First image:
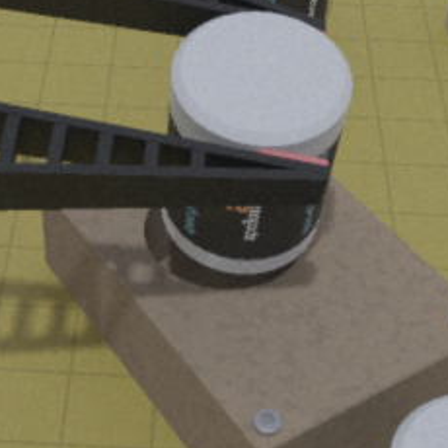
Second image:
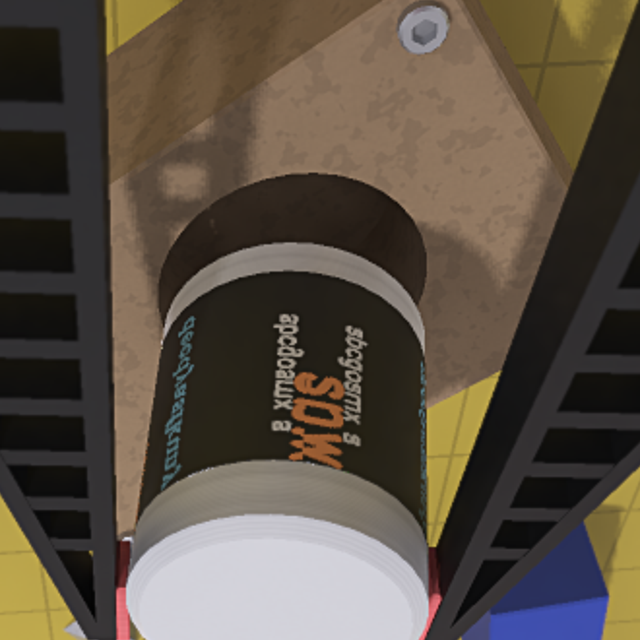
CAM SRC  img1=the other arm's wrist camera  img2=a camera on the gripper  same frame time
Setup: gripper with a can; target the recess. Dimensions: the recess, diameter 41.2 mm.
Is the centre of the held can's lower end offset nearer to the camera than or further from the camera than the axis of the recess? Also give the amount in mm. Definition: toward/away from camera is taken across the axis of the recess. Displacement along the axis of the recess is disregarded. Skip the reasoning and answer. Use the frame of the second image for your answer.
Further, 3.2 mm
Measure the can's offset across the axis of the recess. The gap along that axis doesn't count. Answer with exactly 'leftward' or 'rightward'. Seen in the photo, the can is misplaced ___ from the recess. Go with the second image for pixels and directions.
leftward
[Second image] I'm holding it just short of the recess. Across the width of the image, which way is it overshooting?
To the left.
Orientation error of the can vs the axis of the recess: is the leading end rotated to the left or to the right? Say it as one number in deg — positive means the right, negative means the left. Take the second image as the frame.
+10
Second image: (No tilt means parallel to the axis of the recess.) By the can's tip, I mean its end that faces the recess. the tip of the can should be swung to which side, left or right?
left
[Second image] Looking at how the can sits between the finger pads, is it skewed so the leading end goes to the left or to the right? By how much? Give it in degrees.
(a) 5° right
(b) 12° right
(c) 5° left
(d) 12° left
a
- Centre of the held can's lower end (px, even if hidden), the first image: (238, 212)
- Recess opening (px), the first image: (223, 230)
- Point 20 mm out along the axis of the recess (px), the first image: (228, 172)
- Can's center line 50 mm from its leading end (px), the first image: (261, 77)
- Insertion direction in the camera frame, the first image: [0.00, 0.72, 0.69]
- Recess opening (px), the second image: (292, 289)
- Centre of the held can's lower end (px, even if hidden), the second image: (293, 337)
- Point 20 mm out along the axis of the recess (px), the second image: (311, 381)
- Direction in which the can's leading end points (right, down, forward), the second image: [0.09, -0.82, 0.57]
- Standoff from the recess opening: 6.9 mm
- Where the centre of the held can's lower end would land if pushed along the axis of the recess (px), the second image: (287, 306)
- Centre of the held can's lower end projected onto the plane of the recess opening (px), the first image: (237, 232)
